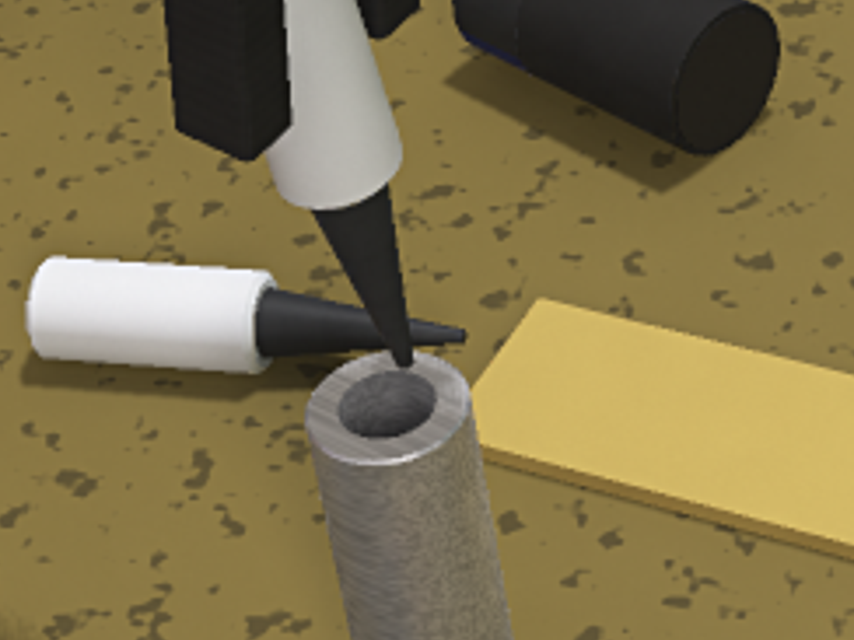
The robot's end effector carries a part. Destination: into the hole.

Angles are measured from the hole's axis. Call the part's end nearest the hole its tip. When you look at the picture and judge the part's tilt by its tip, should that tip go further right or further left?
The tip should go further left.
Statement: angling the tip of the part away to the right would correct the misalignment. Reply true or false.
false
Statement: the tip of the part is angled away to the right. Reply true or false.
true
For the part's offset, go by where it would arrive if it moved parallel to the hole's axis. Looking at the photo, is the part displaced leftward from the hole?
No
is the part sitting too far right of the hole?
yes
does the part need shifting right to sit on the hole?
no
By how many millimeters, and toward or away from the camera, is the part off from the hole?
2.6 mm toward the camera.
